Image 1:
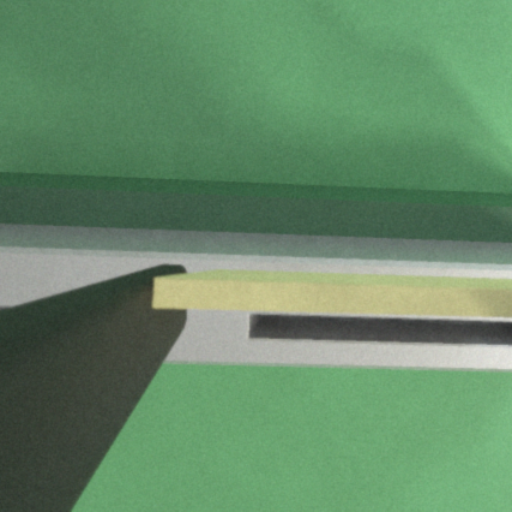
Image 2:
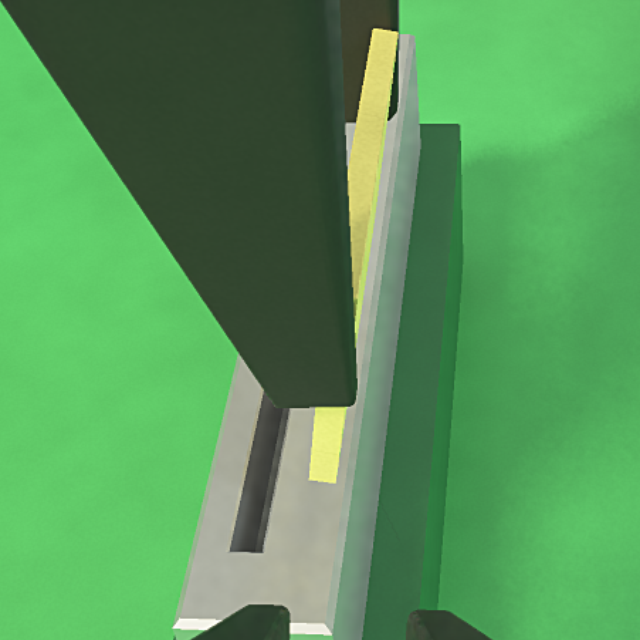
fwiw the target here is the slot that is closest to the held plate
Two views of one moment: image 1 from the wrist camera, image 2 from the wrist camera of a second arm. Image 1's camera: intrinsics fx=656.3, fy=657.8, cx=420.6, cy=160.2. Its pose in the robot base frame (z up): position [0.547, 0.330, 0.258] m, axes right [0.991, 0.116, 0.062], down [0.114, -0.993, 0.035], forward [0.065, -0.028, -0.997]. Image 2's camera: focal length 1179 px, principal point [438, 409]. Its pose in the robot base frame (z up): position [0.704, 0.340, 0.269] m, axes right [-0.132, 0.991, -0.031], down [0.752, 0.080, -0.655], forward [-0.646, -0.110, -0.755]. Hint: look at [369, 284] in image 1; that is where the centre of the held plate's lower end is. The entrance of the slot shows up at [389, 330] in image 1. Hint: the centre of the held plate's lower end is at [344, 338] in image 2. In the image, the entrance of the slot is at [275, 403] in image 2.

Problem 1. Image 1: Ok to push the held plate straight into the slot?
No. Tilt the held plate's rear end 9.7 degrees toward the bottom of the picture, pivoting on its leading end. Shift the held plate 4.8 mm to the right and 14.9 mm toward the bottom of the picture. Then slide it straight in.
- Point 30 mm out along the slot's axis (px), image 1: [391, 373]
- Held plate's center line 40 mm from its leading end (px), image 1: [371, 296]
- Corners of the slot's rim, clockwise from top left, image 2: [286, 282], [313, 282], [261, 551], [228, 549]
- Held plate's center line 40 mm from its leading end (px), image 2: [363, 176]
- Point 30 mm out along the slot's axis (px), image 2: [252, 293]
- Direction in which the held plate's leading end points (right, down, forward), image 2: [-0.14, 0.63, 0.76]
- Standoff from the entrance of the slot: 13.4 mm
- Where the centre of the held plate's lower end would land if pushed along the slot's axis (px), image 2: [350, 384]
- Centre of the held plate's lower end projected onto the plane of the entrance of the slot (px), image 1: [370, 272]
